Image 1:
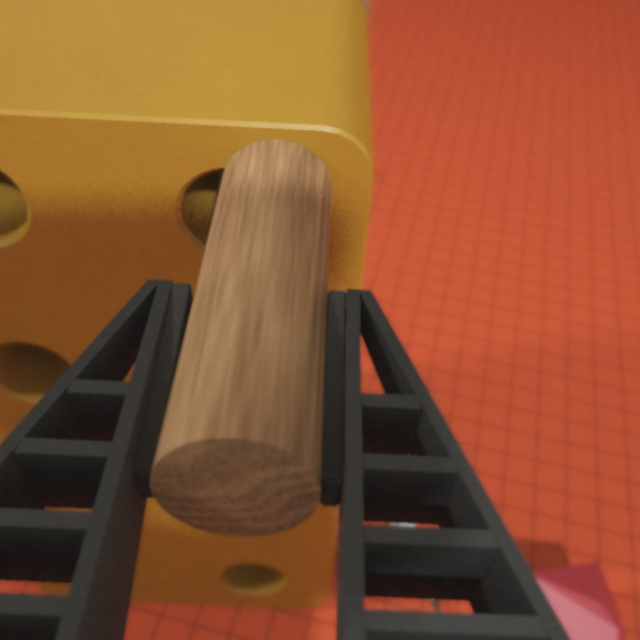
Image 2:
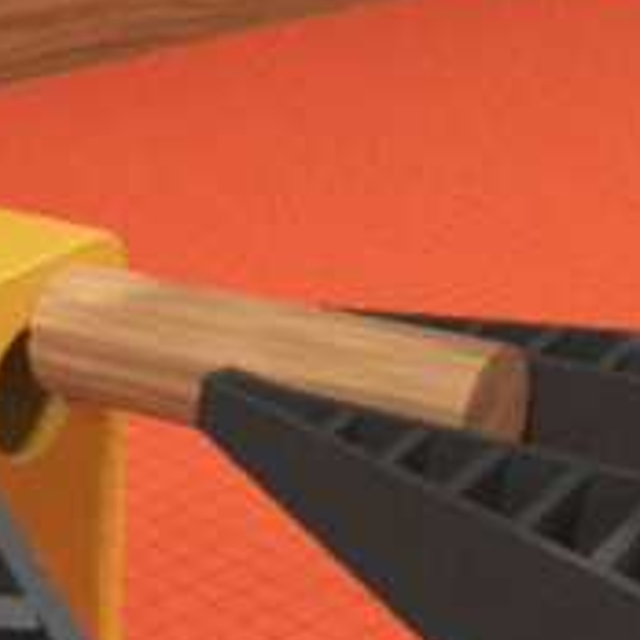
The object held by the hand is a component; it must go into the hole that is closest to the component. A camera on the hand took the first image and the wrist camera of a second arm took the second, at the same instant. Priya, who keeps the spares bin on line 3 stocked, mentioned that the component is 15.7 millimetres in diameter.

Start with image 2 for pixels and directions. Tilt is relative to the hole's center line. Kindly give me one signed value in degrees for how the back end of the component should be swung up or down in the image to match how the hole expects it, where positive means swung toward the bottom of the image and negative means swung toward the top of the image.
+2°
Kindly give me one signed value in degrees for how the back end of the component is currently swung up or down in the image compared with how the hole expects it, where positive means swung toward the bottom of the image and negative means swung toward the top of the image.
-2°
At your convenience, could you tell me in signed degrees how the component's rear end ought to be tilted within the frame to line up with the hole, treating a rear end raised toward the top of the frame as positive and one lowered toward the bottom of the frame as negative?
-2°
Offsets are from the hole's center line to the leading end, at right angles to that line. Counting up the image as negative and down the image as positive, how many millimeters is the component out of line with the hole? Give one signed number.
-8.4 mm
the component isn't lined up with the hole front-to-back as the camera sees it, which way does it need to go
forward, toward the camera
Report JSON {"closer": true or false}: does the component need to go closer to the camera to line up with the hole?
{"closer": true}
